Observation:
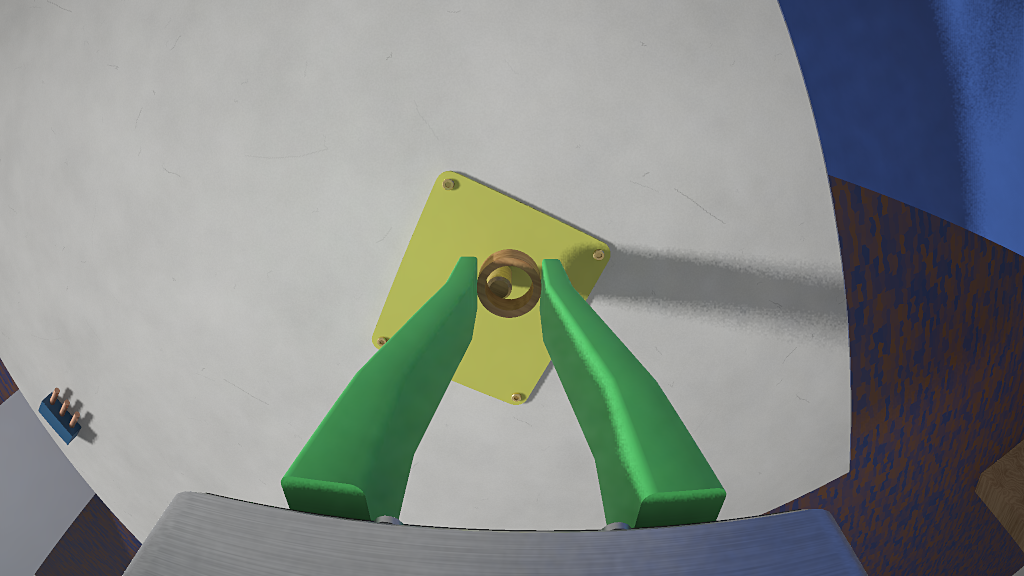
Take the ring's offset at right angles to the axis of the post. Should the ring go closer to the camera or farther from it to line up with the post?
Farther
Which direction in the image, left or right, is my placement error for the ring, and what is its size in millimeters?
Right, 3.9 mm
